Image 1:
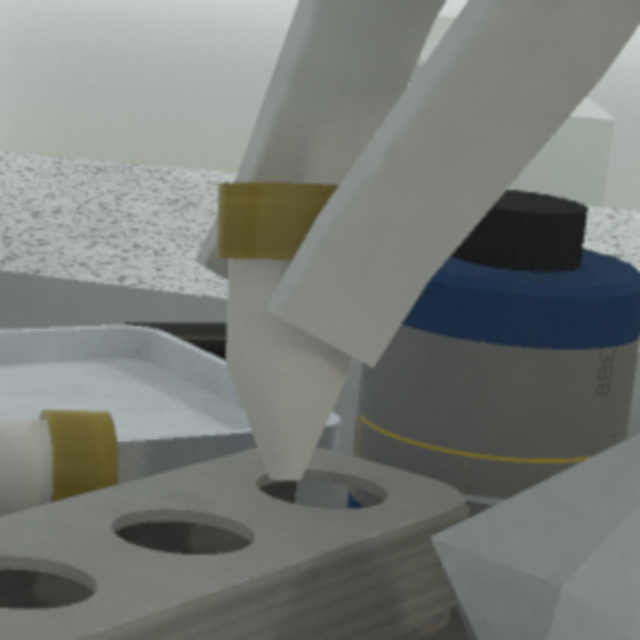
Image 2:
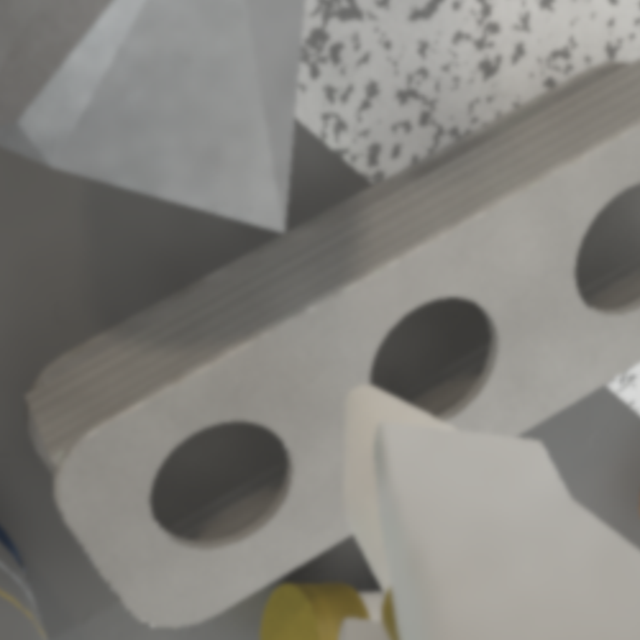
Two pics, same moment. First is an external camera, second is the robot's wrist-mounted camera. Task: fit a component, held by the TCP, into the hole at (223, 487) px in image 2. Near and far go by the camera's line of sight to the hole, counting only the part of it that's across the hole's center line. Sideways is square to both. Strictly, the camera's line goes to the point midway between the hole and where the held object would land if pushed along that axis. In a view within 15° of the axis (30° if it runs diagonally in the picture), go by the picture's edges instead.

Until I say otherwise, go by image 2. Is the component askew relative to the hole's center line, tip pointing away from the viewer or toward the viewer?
toward
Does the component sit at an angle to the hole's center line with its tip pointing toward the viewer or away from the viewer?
toward
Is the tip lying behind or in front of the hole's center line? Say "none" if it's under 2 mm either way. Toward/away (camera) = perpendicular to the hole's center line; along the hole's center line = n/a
in front
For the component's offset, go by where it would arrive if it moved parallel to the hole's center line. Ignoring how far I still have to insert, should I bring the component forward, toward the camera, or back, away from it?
I should bring it back.
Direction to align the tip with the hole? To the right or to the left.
left
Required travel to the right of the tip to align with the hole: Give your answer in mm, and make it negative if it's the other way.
-26.2
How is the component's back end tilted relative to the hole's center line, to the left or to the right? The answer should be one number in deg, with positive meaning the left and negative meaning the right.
8
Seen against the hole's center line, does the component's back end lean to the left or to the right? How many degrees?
left, 8 degrees
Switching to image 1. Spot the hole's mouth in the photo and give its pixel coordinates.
(322, 488)
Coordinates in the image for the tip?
(285, 478)
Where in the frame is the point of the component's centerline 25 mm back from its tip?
(289, 336)
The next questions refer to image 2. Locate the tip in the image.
(361, 398)
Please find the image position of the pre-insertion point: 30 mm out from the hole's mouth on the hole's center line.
(294, 600)
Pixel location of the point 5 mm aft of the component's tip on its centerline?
(373, 419)
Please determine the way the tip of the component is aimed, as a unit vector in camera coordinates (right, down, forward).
[-0.35, -0.66, 0.66]
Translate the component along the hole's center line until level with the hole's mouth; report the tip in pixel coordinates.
(337, 372)
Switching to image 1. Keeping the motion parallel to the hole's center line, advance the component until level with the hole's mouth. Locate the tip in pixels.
(281, 526)
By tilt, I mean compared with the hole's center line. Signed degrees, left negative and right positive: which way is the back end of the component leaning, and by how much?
-4°
